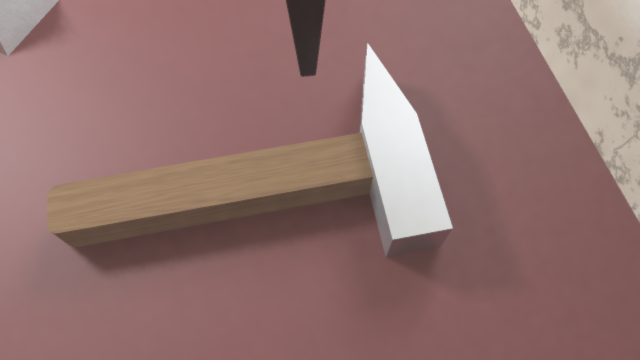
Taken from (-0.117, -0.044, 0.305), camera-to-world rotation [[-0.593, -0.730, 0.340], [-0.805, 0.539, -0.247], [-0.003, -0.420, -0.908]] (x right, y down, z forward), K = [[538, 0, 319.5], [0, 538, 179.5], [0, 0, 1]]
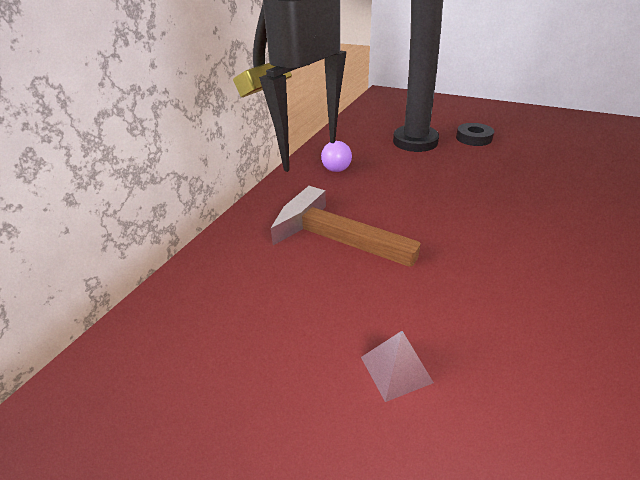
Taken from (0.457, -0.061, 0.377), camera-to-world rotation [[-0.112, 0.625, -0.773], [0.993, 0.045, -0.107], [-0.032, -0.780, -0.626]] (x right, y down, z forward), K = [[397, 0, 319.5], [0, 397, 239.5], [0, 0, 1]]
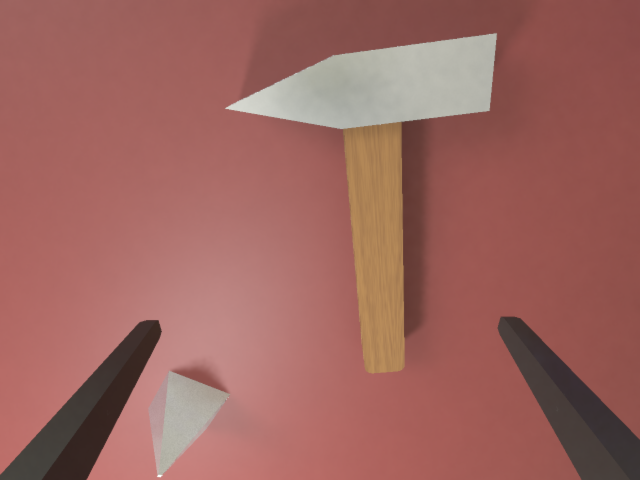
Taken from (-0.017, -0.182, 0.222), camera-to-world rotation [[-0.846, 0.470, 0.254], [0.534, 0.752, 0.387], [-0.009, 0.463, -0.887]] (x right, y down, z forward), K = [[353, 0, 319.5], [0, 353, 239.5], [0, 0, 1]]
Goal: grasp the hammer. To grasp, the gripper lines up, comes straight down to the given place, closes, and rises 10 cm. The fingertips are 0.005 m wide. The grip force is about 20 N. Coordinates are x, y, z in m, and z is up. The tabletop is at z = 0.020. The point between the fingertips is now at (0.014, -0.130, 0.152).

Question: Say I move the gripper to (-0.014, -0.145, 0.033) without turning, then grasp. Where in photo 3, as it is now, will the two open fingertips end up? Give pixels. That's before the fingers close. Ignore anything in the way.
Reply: (272, 129) and (440, 126)

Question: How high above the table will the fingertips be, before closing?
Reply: 0.013 m

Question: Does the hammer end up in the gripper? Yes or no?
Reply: Yes
